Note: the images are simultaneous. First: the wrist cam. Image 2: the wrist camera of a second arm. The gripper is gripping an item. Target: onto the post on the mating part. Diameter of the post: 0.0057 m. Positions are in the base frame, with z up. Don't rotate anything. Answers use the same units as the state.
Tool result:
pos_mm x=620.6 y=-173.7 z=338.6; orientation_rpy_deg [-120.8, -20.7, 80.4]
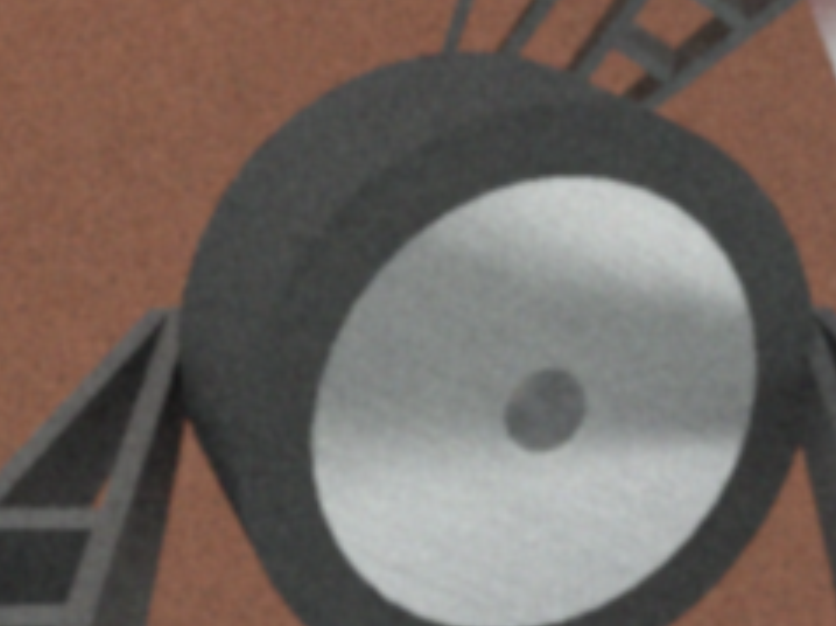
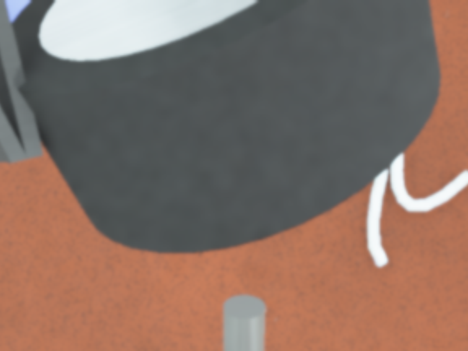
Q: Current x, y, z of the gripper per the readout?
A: x=620.6 y=-173.7 z=338.6
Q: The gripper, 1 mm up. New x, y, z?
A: x=620.6 y=-173.7 z=339.6
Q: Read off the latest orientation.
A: [-120.8, -20.7, 80.4]
